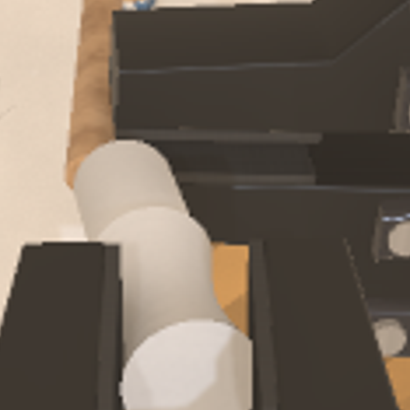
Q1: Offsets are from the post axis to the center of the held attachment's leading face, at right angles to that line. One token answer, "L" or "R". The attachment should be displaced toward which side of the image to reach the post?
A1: L

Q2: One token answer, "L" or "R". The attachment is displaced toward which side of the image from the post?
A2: R

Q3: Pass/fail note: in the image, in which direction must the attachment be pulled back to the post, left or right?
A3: Left

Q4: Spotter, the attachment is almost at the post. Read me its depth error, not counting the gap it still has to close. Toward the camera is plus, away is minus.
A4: +1 mm

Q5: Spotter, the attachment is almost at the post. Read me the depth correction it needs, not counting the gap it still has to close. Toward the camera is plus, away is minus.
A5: -1 mm

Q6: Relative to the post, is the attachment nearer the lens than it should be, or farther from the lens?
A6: Nearer

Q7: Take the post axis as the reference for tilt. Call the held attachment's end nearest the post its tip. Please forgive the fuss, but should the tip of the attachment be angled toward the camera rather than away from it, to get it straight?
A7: Yes

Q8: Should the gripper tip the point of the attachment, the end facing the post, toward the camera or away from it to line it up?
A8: Toward the camera

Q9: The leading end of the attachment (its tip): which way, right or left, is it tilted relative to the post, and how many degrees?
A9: Left, 10°
